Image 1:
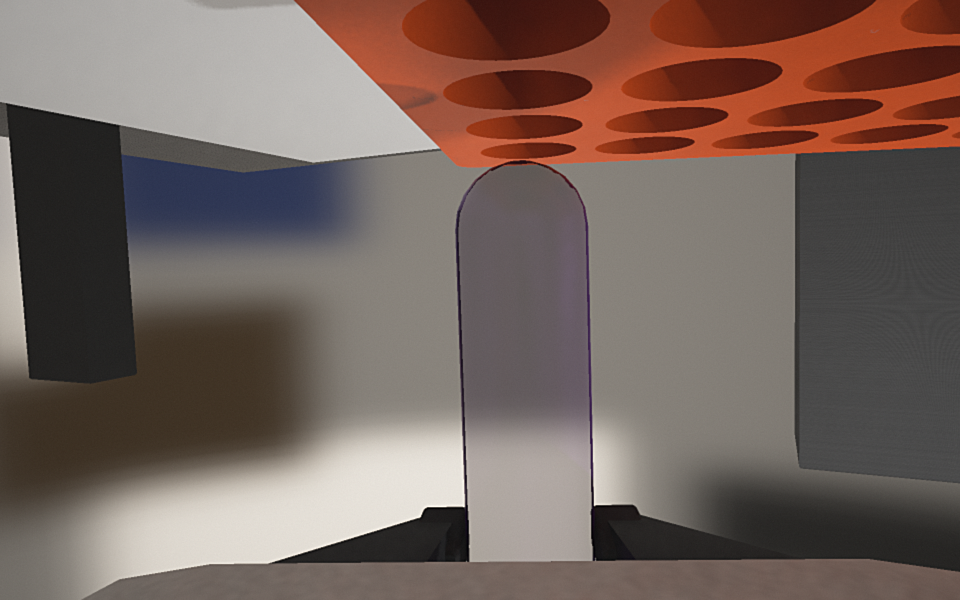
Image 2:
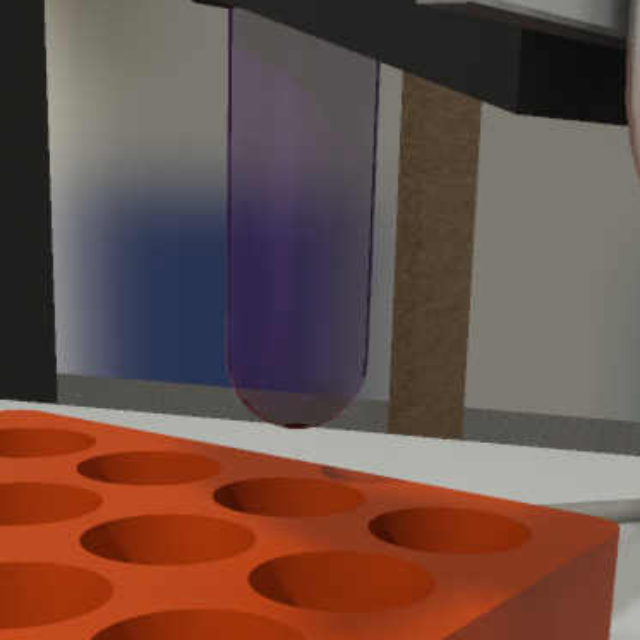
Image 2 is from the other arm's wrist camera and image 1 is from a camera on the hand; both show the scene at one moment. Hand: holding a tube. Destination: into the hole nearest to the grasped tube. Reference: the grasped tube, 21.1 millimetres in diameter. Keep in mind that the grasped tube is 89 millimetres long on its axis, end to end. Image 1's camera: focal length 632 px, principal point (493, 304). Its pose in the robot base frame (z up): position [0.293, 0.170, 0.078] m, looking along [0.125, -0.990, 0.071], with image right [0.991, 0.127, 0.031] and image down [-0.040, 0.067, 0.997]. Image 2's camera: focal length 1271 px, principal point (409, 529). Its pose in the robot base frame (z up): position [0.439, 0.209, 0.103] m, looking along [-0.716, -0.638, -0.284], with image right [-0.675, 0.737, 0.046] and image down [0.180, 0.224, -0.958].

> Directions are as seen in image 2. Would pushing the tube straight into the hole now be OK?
Yes. It's lined up and straight, so slide it straight in.
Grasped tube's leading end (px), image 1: (519, 162)
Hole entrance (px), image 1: (517, 92)
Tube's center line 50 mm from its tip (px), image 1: (528, 472)
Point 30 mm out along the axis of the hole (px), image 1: (522, 281)
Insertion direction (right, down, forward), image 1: [-0.03, -1.00, -0.07]
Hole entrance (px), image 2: (289, 496)
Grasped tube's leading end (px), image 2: (295, 426)
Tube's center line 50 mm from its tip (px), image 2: (304, 75)
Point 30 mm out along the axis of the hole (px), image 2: (293, 299)
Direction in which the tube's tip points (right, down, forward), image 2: [-0.05, 0.96, 0.29]
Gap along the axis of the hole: 11 mm
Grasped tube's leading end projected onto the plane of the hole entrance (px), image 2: (294, 497)
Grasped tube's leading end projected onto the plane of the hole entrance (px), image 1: (517, 90)
